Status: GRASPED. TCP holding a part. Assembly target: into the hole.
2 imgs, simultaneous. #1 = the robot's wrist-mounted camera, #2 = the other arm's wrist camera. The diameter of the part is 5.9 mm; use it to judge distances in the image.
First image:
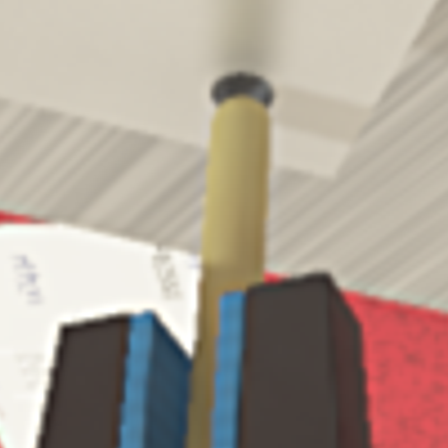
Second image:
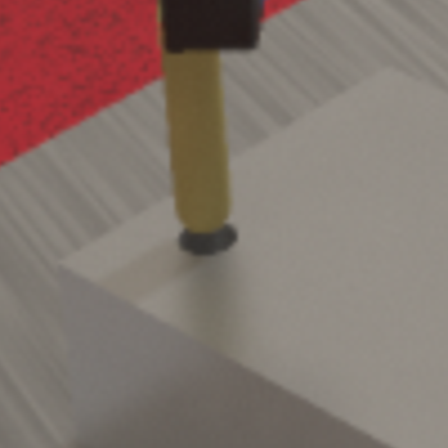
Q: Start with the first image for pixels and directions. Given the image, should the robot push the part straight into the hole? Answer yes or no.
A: Yes. It's lined up and straight, so slide it straight in.
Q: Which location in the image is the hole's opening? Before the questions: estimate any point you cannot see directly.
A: (242, 94)
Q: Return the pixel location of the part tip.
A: (242, 104)
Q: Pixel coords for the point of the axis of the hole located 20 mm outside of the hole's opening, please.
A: (232, 259)
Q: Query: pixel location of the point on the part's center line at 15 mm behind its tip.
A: (234, 227)
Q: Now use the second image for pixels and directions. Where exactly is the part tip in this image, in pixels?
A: (205, 228)
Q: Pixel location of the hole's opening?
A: (207, 238)
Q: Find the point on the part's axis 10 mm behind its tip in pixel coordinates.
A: (198, 146)
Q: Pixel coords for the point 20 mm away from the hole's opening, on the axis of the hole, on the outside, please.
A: (194, 71)
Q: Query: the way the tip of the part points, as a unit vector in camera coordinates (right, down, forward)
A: [0.02, 0.93, 0.38]
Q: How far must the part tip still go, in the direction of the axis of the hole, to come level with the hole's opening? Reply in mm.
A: 1.2 mm
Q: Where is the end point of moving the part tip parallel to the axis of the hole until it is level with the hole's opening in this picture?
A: (206, 238)
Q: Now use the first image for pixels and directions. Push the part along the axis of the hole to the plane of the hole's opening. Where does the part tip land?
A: (243, 95)
